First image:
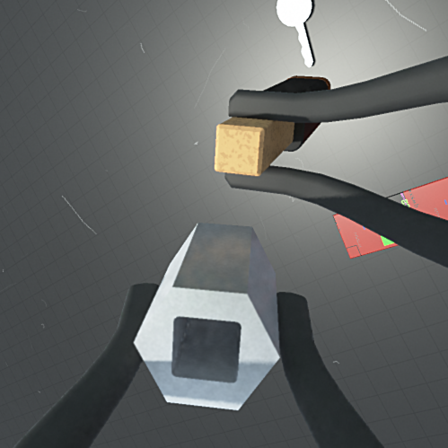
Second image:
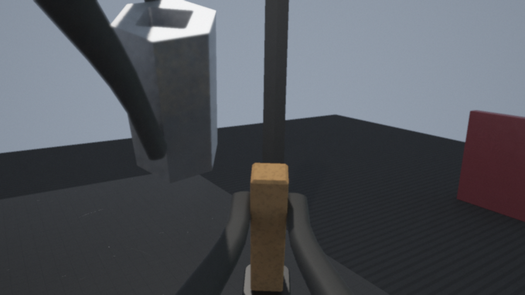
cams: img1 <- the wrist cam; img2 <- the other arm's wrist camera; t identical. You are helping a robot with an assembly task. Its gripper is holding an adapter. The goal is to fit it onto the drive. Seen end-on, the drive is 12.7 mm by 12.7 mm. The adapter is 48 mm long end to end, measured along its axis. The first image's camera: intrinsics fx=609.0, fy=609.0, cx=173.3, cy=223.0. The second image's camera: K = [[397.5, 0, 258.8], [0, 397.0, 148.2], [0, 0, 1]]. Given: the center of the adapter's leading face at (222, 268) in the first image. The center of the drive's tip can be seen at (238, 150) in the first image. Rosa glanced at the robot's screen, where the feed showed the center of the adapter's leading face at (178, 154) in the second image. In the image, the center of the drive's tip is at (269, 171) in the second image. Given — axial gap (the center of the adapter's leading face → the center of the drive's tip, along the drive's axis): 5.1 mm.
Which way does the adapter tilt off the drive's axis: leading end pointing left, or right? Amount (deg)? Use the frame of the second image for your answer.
Left, 2°

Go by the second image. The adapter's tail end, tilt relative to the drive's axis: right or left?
Right

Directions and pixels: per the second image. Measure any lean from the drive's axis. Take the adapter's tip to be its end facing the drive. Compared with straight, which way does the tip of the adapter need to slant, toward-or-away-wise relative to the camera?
Toward the camera

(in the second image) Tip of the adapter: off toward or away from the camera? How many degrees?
Away, 12°

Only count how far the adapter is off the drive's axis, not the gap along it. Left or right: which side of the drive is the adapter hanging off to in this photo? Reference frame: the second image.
left

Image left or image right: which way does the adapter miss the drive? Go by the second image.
Image left

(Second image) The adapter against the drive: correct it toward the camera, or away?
toward the camera

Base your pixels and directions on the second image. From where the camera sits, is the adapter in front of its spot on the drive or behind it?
behind

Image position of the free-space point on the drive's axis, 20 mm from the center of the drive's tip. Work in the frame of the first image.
(216, 166)

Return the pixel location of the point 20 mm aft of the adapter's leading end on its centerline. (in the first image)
(216, 295)

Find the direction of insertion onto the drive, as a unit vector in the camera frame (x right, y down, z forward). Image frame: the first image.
[0.34, -0.29, 0.89]

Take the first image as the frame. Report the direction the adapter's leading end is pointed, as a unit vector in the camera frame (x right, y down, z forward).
[0.14, -0.26, 0.96]

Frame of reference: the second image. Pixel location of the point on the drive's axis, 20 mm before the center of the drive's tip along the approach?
(271, 118)

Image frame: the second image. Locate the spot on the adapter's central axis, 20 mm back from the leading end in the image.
(174, 106)

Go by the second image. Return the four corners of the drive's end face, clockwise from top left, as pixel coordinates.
(255, 162), (285, 163), (285, 180), (253, 179)

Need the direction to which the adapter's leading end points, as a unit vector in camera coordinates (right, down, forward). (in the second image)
[-0.06, 0.76, 0.65]

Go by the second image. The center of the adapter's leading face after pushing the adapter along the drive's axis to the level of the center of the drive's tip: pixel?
(180, 167)

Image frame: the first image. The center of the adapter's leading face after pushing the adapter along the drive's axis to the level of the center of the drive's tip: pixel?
(227, 261)
